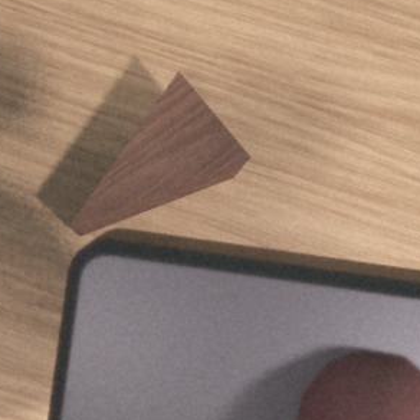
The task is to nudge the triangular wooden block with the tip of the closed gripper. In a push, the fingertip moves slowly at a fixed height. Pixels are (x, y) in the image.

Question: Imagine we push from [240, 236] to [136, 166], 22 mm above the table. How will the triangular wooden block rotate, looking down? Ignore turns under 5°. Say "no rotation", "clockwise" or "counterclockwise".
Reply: clockwise
